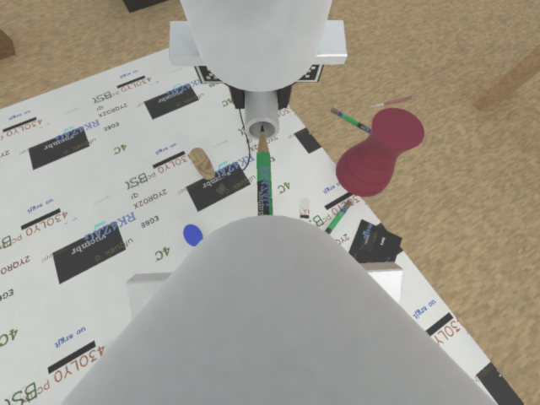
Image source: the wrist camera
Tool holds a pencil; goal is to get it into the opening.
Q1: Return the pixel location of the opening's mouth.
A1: (262, 130)

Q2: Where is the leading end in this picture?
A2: (262, 125)

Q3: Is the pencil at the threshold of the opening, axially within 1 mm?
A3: yes

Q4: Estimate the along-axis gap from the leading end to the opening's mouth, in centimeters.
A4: 0.02 cm

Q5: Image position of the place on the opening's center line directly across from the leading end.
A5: (262, 130)

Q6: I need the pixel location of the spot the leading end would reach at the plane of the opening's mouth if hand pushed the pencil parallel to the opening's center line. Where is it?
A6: (262, 125)

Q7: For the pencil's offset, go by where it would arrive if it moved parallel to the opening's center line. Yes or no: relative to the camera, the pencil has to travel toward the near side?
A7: No

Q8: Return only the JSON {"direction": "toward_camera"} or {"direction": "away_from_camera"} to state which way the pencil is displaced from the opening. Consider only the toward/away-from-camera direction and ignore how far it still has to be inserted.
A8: {"direction": "toward_camera"}

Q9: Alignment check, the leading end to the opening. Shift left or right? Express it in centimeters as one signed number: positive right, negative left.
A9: -0.01
